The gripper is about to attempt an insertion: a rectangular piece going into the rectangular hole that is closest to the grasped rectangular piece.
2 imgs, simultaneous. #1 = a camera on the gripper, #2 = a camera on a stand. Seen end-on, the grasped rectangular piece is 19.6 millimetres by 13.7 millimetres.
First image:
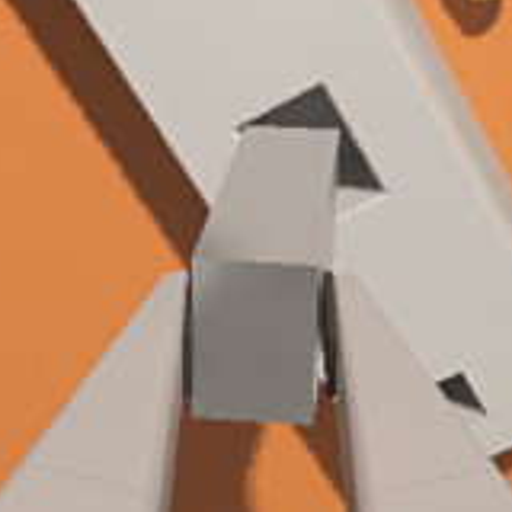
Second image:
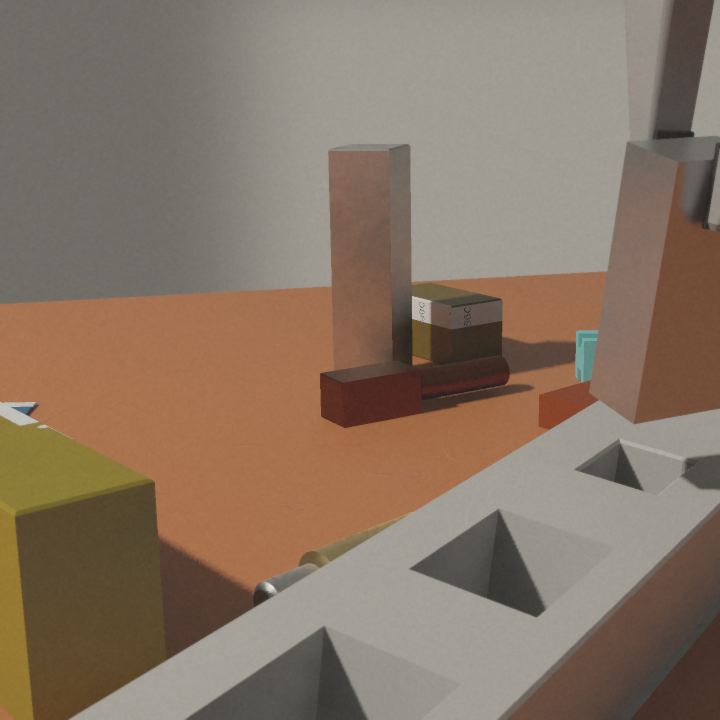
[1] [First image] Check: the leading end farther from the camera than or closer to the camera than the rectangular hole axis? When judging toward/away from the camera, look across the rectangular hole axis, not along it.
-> closer
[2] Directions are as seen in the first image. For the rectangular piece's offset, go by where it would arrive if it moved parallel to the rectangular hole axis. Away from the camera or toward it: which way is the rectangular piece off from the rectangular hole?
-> toward
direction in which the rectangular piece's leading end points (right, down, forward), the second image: [-0.06, 0.91, 0.41]
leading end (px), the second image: (653, 400)
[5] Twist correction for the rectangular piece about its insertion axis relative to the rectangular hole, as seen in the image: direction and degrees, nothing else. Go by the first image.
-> counterclockwise 30°
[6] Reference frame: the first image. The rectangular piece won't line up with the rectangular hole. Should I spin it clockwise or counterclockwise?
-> Spin it 30° counterclockwise.
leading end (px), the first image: (290, 191)
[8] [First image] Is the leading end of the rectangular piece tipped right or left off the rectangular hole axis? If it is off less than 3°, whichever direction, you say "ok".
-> right
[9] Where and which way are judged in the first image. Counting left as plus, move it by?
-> -3.3 mm
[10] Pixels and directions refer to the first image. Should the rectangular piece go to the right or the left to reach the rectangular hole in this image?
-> The right
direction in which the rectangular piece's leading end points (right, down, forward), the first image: [0.09, -0.32, 0.94]
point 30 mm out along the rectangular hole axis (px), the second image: (662, 315)
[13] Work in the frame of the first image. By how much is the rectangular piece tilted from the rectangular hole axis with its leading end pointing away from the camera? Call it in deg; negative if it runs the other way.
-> 4
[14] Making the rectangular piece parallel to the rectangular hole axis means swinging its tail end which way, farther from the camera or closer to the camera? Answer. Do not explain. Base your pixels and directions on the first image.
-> farther
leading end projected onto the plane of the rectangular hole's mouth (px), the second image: (641, 473)
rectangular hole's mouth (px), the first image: (311, 163)
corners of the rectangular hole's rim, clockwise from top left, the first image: (236, 130), (321, 85), (385, 194), (301, 236)
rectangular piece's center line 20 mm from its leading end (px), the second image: (671, 300)
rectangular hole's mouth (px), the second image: (637, 465)
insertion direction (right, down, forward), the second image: [-0.09, 0.95, 0.30]
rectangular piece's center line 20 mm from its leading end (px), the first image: (277, 244)
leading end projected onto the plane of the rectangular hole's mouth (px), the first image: (290, 152)
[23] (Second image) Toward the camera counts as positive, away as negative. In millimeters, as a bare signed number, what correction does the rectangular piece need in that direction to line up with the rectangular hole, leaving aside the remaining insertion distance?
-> -3.6
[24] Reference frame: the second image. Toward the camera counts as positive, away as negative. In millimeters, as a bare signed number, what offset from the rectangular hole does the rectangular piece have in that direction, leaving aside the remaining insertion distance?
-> 3.6
